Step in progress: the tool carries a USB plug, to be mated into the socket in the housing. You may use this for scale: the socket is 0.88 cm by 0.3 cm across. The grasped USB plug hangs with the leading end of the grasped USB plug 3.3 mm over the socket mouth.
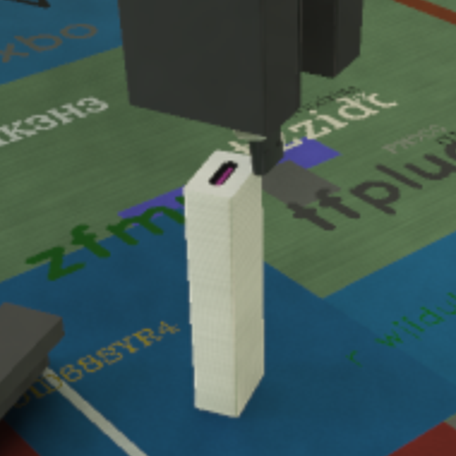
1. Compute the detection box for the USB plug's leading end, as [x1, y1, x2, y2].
[252, 154, 284, 177]

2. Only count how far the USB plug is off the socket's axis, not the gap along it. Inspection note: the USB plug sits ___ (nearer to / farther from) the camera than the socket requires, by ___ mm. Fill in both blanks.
Nearer to, 4 mm

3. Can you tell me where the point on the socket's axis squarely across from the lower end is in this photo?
(222, 155)

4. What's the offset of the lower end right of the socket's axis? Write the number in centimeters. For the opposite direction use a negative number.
+0.8

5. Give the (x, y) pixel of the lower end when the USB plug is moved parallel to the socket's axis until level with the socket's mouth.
(269, 183)

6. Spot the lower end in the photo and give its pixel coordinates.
(268, 165)

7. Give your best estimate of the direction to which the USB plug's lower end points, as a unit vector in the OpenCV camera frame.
[0.12, 0.83, 0.55]
